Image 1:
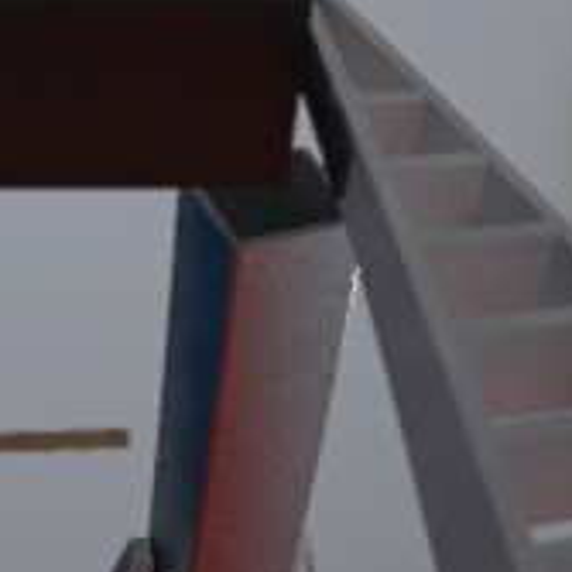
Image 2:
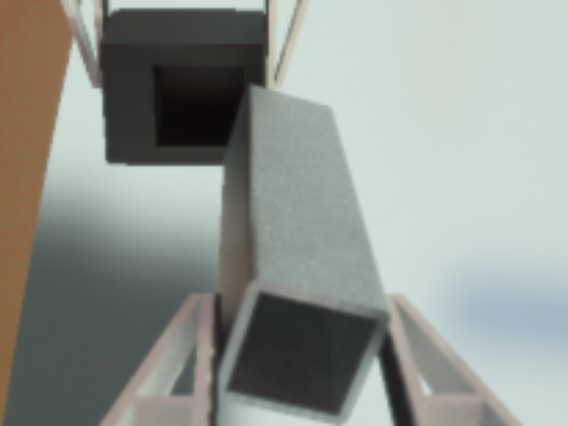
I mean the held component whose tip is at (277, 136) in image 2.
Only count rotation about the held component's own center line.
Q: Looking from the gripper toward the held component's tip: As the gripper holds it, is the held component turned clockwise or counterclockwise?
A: Clockwise
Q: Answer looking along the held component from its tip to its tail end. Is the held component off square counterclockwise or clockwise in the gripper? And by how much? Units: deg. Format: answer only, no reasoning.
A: Counterclockwise, 16 degrees
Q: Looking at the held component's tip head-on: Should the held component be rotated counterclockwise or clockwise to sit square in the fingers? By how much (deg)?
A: Clockwise, 16 degrees
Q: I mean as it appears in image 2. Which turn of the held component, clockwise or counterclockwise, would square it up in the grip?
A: Counterclockwise
